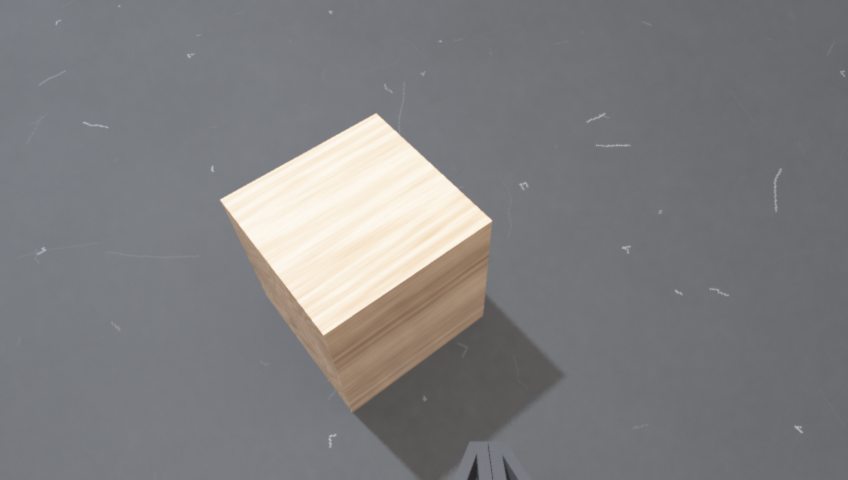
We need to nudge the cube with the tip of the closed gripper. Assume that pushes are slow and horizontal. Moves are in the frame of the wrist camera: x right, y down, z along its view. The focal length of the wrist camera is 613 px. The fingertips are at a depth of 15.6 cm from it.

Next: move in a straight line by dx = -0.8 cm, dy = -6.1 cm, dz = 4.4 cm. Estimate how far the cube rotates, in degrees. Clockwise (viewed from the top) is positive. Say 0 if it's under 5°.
-29

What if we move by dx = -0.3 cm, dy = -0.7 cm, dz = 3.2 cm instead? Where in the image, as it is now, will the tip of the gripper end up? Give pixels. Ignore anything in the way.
[465, 394]

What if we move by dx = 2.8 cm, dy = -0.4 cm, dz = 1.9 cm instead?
[580, 416]

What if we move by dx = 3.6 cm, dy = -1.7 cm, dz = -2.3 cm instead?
[662, 407]

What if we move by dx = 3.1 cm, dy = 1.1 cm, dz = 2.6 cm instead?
[583, 456]
